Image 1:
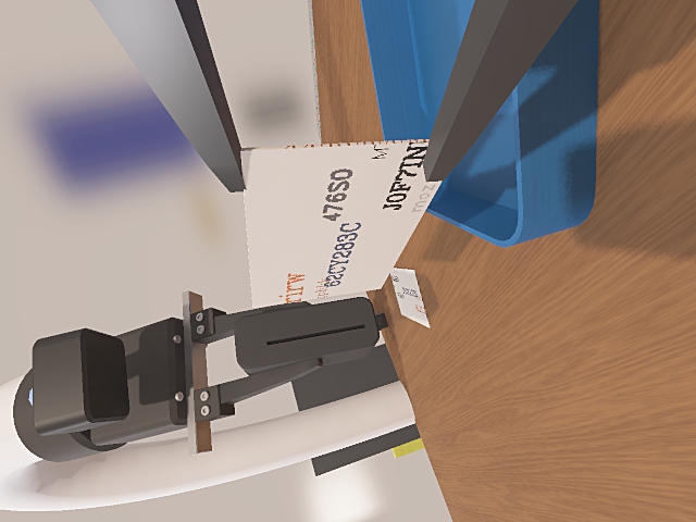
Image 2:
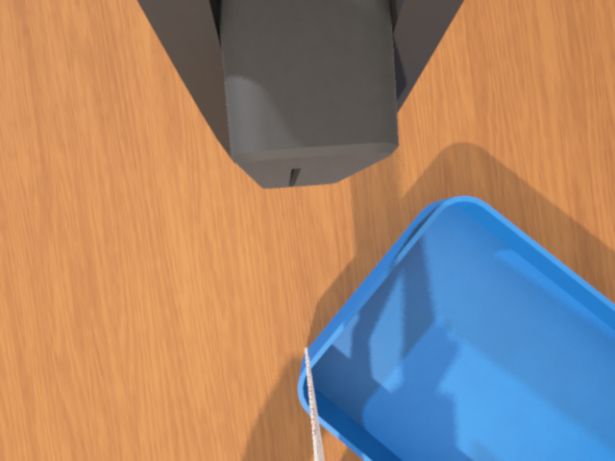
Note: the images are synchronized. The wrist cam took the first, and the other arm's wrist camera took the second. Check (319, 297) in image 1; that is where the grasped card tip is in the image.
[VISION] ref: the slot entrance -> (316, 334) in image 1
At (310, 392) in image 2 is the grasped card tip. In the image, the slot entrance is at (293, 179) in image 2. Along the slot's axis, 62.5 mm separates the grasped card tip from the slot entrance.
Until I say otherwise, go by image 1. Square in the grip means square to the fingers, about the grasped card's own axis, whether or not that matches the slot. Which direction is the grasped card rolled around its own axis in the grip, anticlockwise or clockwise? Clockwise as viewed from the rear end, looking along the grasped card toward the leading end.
Anticlockwise

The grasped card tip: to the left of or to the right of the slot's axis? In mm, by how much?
0.0 mm

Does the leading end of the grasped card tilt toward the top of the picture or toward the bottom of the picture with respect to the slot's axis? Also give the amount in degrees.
5° down

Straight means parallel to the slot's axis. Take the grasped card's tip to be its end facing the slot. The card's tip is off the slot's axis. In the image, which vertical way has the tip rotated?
Down

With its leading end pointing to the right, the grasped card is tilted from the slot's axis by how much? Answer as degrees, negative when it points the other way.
-5

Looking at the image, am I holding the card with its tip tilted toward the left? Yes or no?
Yes

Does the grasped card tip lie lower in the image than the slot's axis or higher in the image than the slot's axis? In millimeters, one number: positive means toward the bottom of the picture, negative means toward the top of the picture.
0.0
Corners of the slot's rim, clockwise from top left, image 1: (267, 341), (363, 324), (364, 327), (267, 345)
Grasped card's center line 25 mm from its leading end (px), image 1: (327, 268)
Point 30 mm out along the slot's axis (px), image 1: (317, 319)
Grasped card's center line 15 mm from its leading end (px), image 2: (317, 437)
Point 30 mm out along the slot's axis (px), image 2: (301, 283)
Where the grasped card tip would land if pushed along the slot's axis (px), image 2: (293, 179)
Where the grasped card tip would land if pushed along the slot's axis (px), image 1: (316, 334)
